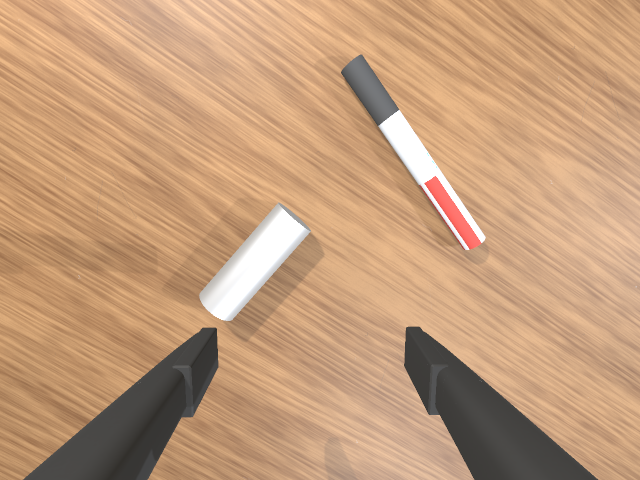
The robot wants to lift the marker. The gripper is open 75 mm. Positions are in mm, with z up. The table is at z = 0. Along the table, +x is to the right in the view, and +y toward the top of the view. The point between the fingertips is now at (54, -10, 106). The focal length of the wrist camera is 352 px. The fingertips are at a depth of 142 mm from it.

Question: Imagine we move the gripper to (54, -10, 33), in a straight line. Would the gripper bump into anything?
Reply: No.

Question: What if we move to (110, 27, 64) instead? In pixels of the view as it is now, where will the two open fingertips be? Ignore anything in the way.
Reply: (348, 239) and (495, 240)

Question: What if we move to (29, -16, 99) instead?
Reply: (163, 353) and (341, 352)

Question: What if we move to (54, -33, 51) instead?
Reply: (246, 342) and (379, 341)

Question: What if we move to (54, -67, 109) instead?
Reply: (222, 477) and (401, 475)
